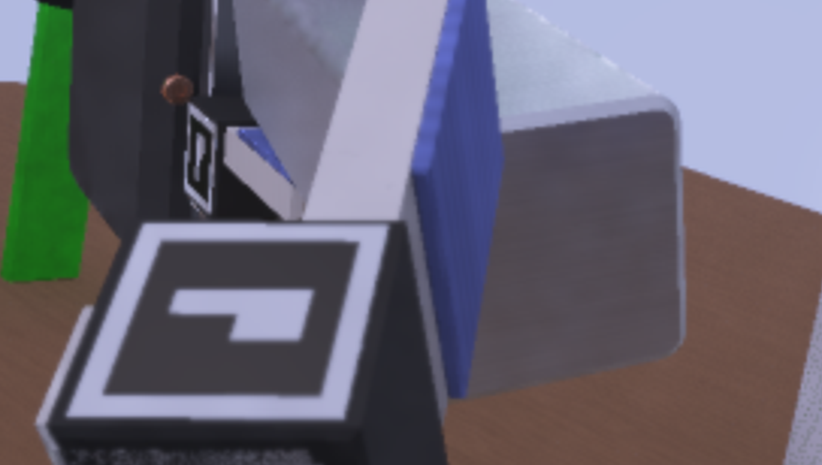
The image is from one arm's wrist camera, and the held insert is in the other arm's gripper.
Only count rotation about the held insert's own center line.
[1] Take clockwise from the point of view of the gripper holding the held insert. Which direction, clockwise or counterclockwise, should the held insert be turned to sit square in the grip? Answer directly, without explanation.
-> counterclockwise
